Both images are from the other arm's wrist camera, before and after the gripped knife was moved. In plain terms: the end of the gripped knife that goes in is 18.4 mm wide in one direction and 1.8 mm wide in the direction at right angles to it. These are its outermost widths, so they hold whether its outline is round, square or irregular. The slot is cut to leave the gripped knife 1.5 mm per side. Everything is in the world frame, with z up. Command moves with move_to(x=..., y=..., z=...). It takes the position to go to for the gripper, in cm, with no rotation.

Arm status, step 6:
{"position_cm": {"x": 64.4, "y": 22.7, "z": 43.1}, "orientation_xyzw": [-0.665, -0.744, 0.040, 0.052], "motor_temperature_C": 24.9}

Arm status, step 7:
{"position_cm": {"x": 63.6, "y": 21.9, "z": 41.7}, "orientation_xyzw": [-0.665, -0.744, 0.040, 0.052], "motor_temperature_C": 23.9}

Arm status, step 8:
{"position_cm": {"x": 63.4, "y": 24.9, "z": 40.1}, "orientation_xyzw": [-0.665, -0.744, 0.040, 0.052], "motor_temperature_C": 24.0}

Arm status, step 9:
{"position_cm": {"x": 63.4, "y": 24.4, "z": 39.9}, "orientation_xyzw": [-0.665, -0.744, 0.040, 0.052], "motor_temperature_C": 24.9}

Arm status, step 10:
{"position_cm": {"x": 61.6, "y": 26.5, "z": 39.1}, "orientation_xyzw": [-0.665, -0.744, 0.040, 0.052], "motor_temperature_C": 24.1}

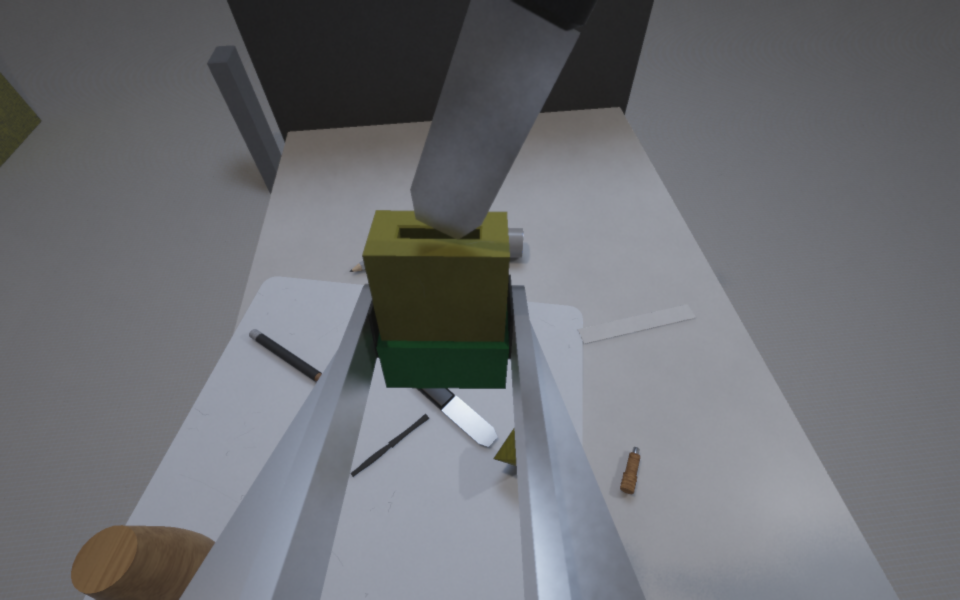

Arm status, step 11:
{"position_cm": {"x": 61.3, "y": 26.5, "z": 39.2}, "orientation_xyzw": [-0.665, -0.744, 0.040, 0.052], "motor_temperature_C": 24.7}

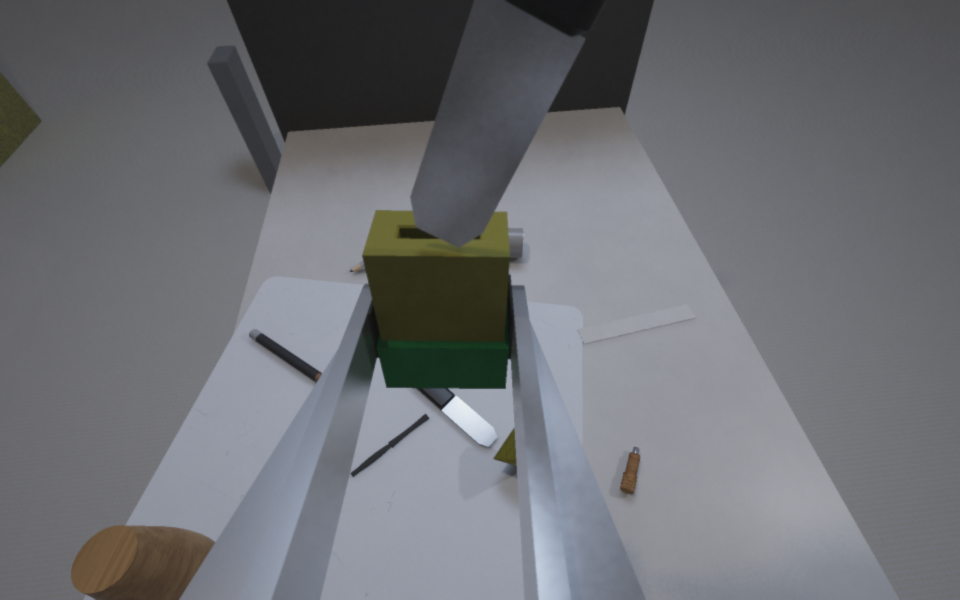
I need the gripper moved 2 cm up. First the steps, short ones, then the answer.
Now at {"x": 61.3, "y": 26.5, "z": 39.2}
Move by {"x": 0.0, "y": 0.0, "z": 2.0}
x: 61.3 + 0.0 = 61.3
y: 26.5 + 0.0 = 26.5
z: 39.2 + 2.0 = 41.2
So: move_to(x=61.3, y=26.5, z=41.2)
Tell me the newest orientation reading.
[-0.665, -0.744, 0.040, 0.052]
